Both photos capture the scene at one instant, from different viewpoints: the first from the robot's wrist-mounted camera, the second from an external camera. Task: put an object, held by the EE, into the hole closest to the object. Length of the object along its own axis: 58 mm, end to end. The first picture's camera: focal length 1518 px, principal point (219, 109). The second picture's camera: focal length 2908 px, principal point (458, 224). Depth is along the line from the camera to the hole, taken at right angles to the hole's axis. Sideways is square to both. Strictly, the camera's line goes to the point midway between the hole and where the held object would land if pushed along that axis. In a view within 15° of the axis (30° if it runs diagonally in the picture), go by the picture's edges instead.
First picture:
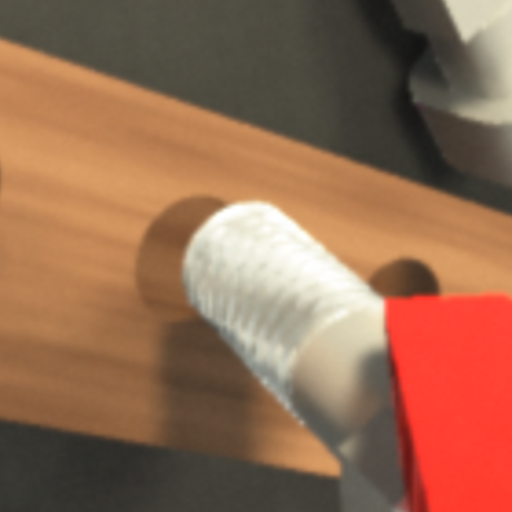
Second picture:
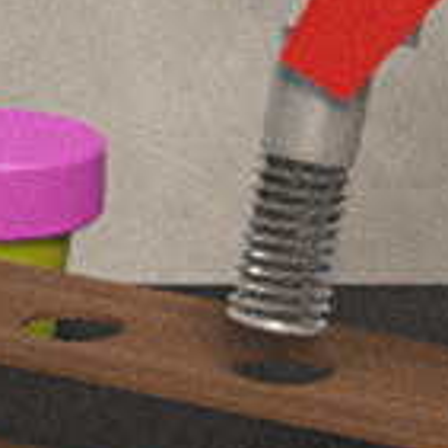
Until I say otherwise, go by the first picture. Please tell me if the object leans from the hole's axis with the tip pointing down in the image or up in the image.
Up
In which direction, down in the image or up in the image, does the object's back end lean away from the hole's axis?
Down
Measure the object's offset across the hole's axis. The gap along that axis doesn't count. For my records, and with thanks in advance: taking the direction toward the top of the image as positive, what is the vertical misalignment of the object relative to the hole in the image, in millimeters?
+2.4 mm
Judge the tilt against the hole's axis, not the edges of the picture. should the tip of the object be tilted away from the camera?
no
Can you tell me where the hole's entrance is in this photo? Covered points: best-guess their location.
(191, 259)
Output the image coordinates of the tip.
(237, 259)
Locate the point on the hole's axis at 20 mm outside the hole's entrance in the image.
(285, 306)
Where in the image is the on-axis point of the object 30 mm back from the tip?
(363, 380)
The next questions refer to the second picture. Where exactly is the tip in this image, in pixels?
(274, 323)
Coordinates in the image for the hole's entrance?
(282, 367)
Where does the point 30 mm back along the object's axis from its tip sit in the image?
(311, 135)
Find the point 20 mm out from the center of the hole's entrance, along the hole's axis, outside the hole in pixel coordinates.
(289, 246)
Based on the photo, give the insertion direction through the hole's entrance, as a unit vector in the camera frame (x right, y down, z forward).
[-0.07, 0.96, 0.28]
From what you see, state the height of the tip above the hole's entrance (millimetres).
7.8 mm
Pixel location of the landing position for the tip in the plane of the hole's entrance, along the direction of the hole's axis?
(272, 371)
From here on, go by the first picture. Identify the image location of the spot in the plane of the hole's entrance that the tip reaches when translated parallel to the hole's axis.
(202, 242)
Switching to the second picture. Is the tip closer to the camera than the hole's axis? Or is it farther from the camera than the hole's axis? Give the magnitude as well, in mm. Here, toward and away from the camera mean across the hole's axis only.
Closer, 1.9 mm
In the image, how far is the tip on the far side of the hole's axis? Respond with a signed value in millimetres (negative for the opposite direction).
-1.9
